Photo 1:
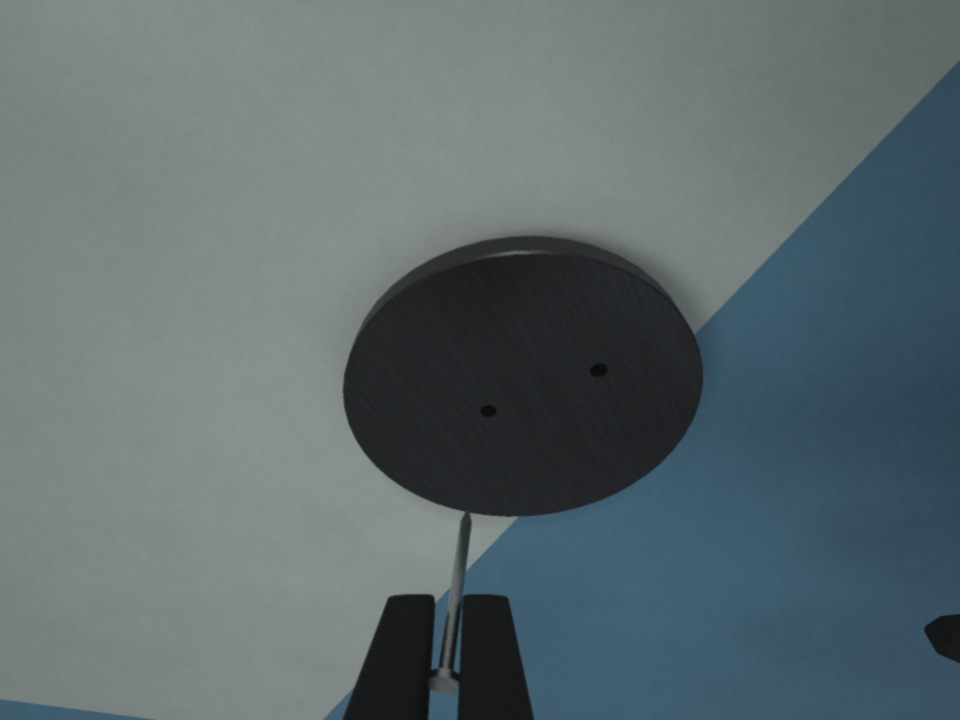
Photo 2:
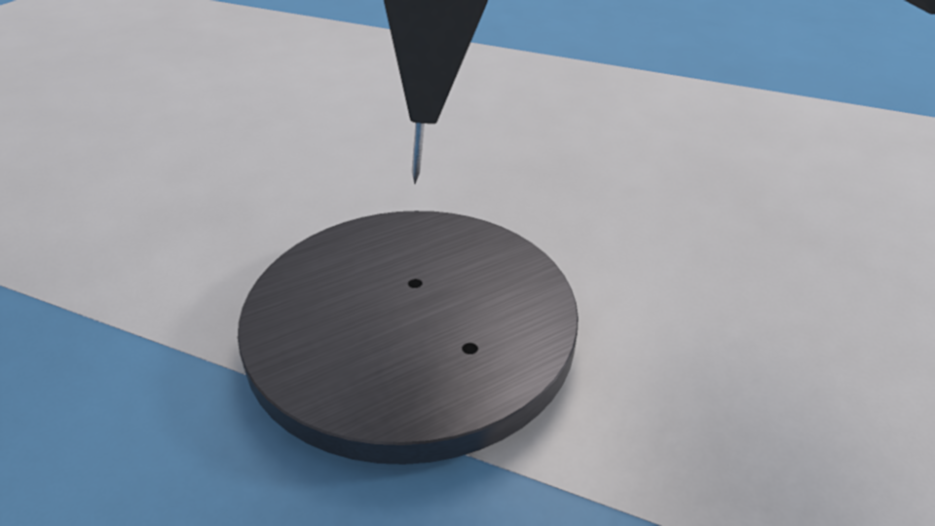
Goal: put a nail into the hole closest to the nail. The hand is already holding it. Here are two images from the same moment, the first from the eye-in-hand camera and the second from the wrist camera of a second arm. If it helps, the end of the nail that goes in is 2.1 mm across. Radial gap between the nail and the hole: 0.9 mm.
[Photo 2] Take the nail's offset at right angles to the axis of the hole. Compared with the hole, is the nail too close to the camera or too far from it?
Too far
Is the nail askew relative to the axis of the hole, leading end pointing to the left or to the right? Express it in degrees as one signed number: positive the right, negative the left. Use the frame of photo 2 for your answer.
-7
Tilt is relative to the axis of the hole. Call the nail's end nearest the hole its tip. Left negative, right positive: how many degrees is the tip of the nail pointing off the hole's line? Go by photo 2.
-7°
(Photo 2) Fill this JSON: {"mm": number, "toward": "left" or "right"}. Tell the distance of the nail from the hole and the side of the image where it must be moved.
{"mm": 1, "toward": "left"}
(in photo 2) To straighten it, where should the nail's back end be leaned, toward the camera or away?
It should be leaned toward the camera.
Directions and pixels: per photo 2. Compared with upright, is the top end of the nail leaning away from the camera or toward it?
away
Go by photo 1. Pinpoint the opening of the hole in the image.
(488, 411)
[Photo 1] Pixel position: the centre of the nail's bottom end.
(468, 508)
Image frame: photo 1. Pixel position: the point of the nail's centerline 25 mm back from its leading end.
(448, 648)
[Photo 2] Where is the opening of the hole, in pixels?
(415, 283)
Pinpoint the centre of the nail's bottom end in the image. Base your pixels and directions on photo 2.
(414, 184)
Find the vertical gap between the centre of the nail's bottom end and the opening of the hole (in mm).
27 mm
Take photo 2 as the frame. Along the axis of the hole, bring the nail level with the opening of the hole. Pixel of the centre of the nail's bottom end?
(419, 272)
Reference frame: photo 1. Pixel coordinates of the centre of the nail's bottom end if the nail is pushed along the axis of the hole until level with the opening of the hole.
(470, 407)
